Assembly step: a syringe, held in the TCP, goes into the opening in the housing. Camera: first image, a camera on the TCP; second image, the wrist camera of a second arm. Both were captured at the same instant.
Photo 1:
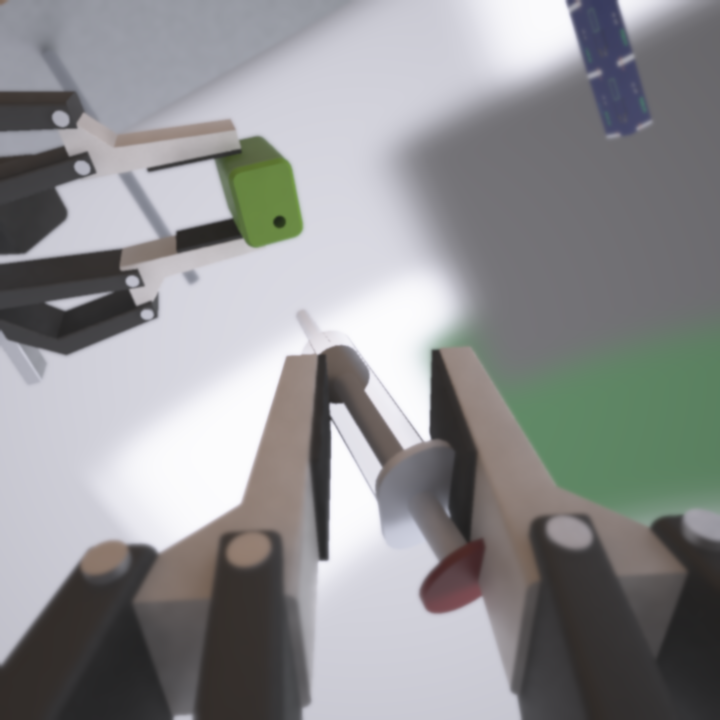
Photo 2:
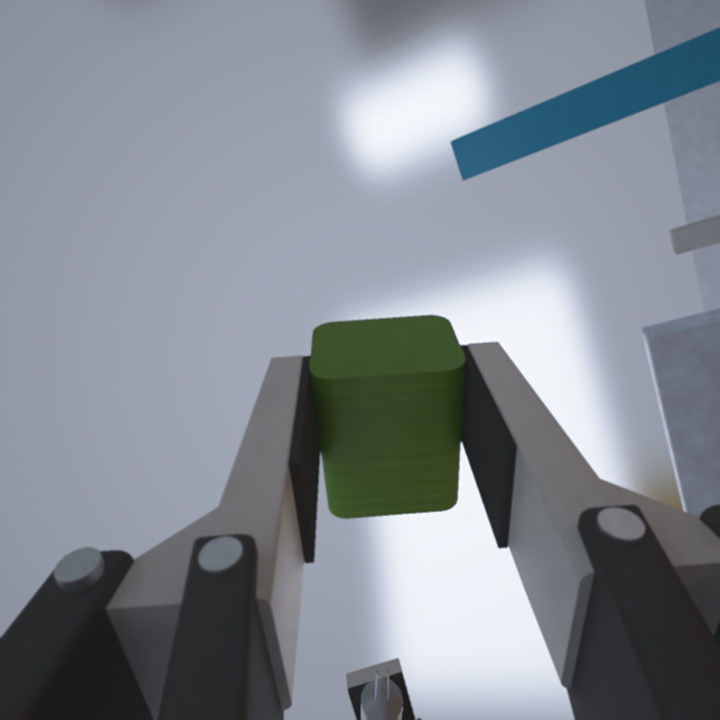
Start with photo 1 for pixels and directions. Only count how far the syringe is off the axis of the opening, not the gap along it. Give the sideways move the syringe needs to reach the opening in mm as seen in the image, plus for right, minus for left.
+10 mm
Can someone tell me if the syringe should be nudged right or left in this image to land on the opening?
It should be nudged right.
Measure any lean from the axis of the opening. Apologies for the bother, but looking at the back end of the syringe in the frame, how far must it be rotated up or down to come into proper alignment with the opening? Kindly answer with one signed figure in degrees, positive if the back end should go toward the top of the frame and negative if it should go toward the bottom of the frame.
+3°
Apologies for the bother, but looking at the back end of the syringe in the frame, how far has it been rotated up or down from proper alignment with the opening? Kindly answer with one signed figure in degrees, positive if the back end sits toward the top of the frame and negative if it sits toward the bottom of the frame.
-3°
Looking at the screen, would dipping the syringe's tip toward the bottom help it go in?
Yes
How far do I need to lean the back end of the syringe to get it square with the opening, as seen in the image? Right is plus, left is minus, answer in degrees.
-3°
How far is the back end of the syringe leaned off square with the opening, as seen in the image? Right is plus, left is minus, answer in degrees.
3°
